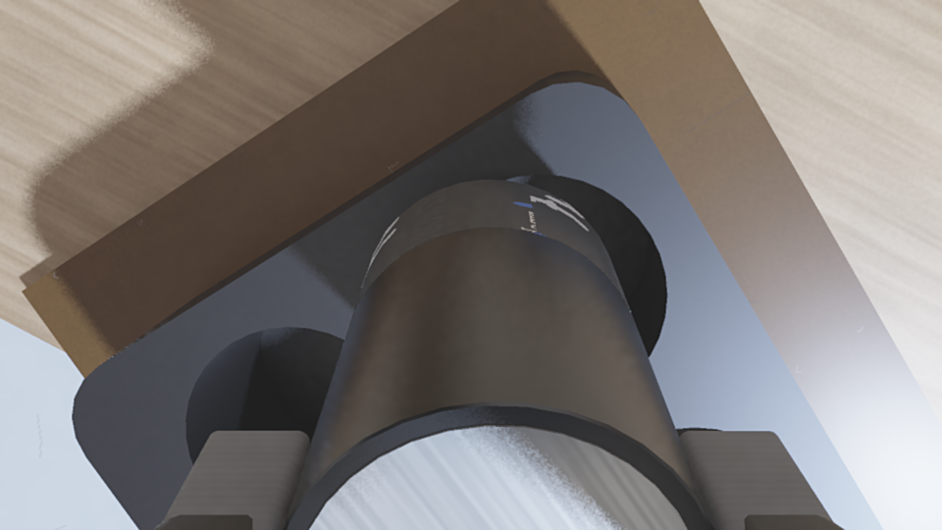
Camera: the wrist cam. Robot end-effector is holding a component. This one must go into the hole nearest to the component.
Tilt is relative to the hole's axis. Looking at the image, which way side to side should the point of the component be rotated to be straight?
Right

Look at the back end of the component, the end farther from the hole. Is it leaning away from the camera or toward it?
Away
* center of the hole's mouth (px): [542, 297]
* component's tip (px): [490, 301]
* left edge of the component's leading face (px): [365, 280]
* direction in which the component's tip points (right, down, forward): [0.01, -0.33, 0.94]
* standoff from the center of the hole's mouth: 7 mm
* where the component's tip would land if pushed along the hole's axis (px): [494, 288]
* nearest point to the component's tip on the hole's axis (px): [540, 311]
